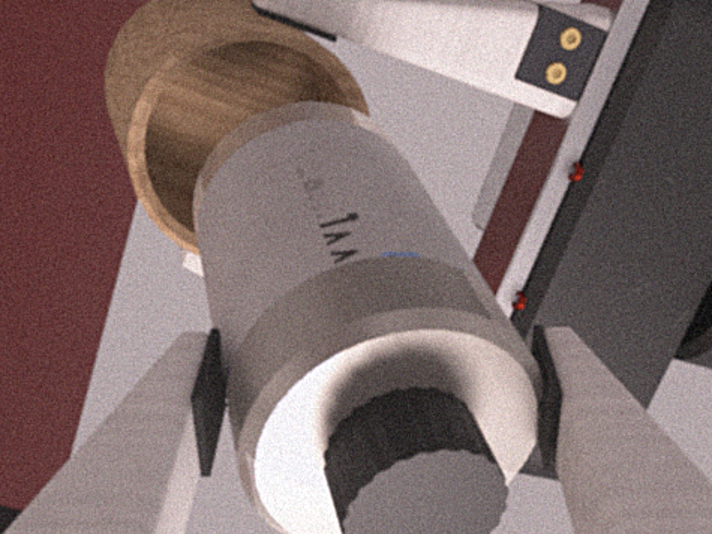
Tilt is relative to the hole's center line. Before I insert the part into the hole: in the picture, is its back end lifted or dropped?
Dropped

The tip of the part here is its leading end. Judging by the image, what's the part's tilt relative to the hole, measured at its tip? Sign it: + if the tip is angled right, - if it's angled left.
5°

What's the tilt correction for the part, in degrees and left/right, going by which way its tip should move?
5° left

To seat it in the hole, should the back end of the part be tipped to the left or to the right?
right

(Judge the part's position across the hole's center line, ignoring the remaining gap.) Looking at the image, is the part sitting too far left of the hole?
No

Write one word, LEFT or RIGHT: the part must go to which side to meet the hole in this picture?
LEFT

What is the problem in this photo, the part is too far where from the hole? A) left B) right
B

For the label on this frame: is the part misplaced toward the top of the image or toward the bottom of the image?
Bottom
